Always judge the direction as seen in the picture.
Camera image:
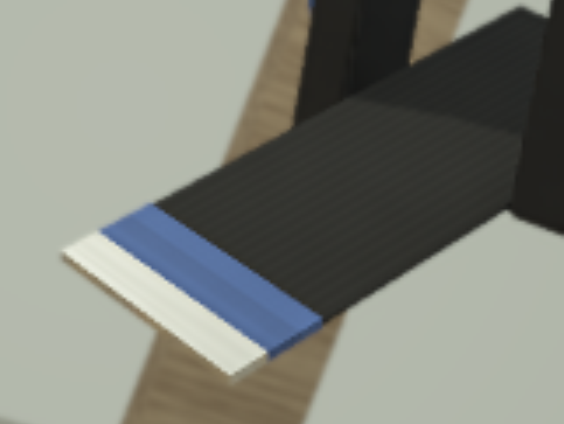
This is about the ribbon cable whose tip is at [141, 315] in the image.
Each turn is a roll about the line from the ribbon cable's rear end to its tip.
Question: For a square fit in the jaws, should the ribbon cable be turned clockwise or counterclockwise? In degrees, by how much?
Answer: 11° counterclockwise

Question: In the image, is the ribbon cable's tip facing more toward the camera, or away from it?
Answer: Toward
